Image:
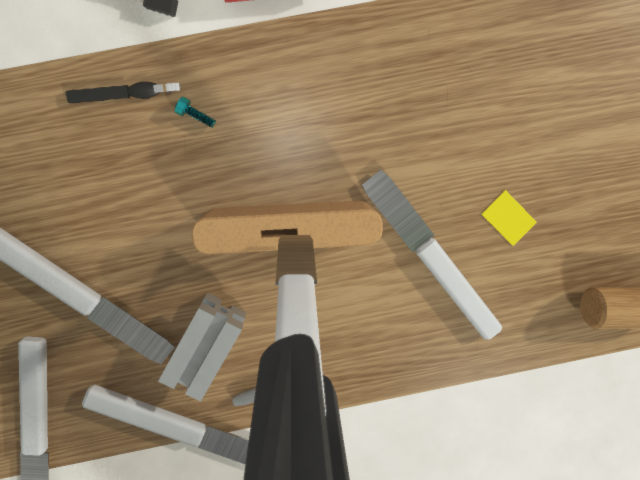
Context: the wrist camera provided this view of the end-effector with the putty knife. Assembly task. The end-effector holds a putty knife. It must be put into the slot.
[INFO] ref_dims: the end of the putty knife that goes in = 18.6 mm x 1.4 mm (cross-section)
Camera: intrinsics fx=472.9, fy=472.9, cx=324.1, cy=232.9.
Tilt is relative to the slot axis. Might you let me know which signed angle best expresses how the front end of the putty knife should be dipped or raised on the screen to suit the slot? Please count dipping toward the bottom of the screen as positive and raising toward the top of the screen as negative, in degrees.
+10°
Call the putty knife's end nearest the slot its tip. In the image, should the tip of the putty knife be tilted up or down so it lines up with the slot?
down
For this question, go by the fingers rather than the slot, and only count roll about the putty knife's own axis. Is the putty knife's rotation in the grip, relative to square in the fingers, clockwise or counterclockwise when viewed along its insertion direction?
Clockwise
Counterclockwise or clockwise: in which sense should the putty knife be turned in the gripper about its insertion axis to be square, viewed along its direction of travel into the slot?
Counterclockwise
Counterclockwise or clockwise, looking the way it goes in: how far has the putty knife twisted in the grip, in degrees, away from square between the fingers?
clockwise, 20 degrees
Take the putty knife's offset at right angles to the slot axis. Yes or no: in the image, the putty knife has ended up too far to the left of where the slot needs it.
No
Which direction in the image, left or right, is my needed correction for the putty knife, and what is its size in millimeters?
Left, 9.7 mm
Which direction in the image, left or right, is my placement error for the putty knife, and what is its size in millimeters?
Right, 9.7 mm
